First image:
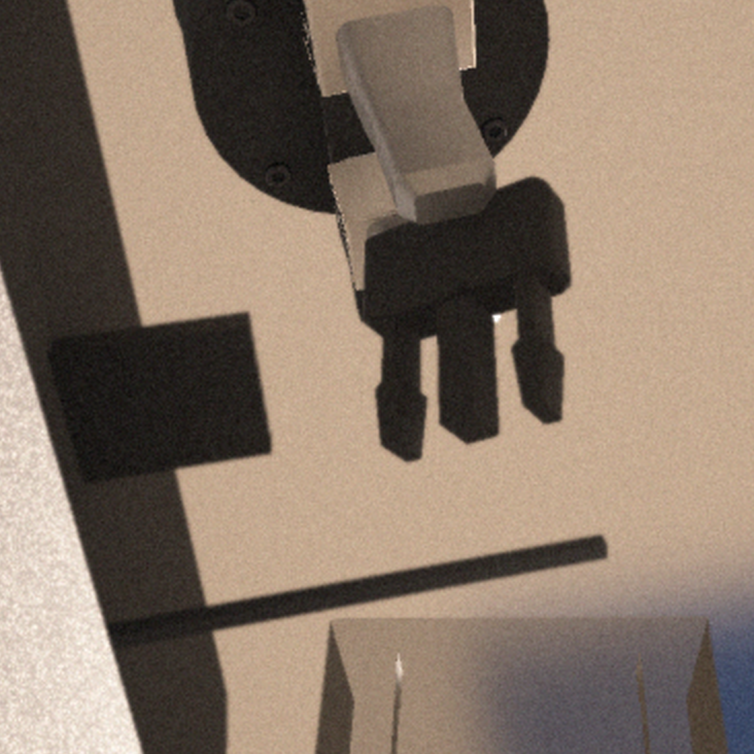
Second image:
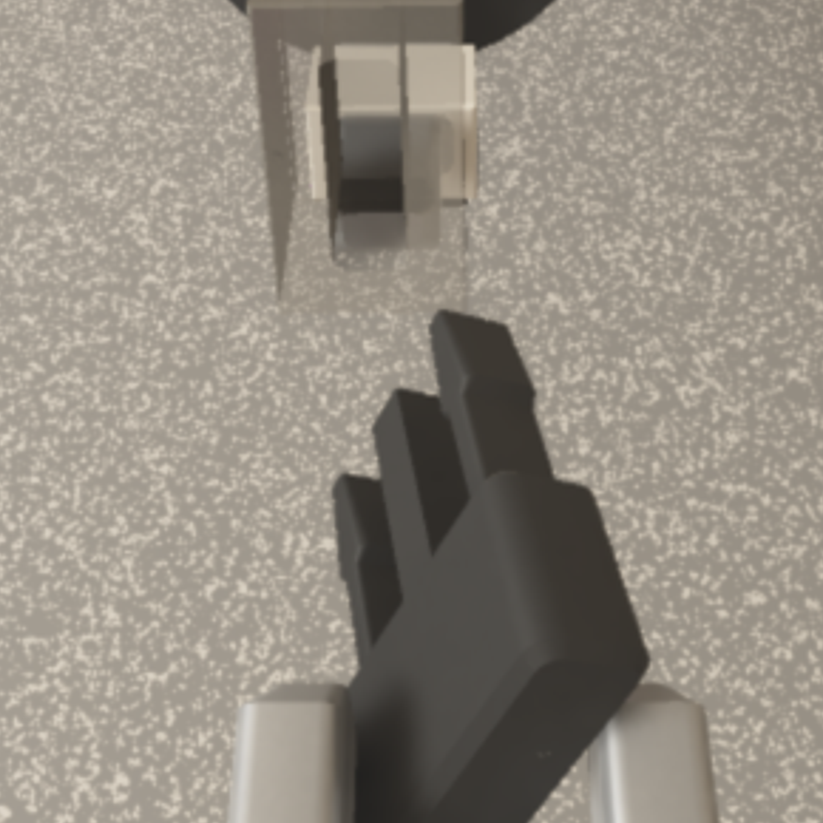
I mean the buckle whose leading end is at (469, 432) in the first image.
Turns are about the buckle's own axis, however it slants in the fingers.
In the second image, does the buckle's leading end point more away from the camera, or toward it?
Away
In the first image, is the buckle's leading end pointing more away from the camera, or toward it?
Toward
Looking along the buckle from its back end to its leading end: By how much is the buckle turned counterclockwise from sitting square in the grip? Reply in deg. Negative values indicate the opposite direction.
-27
